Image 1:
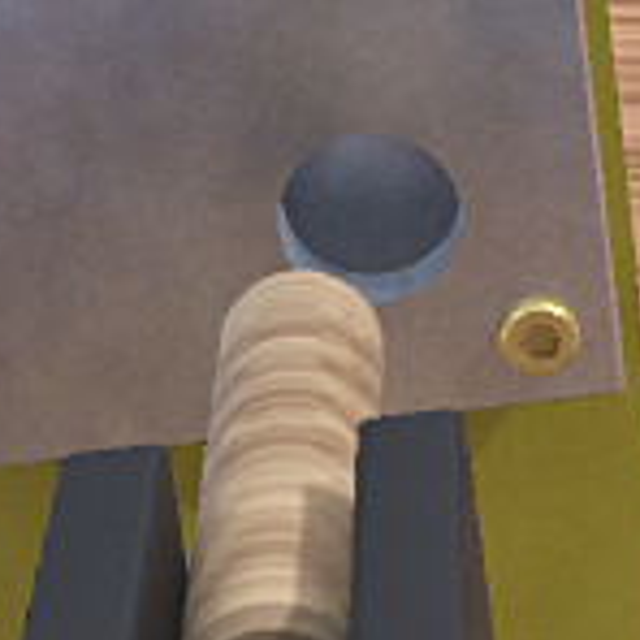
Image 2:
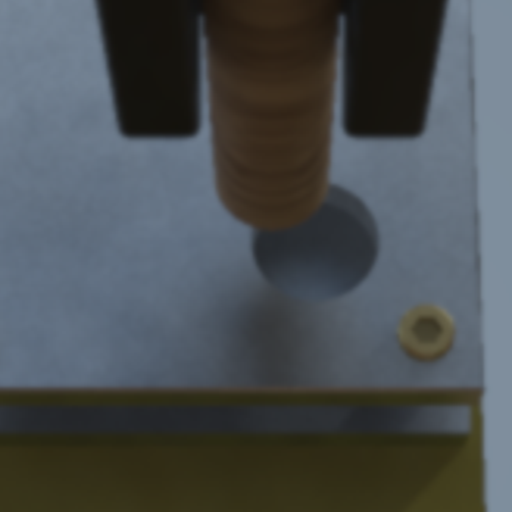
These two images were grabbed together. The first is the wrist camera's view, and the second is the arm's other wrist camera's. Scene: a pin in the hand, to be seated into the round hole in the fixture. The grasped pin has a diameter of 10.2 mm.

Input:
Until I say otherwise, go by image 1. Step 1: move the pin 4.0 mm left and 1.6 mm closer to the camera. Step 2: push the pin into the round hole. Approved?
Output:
No. That move goes the wrong way. Shift the pin 4.0 mm right and 1.6 mm closer to the camera. Then slide it straight in.
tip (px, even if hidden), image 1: (302, 338)
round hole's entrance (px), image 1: (370, 219)
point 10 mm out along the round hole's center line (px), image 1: (368, 278)
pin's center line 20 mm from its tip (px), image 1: (290, 481)
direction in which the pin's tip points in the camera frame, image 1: [-0.06, -0.30, 0.95]
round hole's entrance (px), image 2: (315, 240)
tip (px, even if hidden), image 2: (271, 181)
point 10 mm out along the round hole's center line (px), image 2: (317, 200)
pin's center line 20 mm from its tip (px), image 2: (271, 78)
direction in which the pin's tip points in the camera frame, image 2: [0.00, 0.30, 0.95]
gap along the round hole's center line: 16.4 mm
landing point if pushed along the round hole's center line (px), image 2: (271, 249)
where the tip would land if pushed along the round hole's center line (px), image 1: (310, 239)
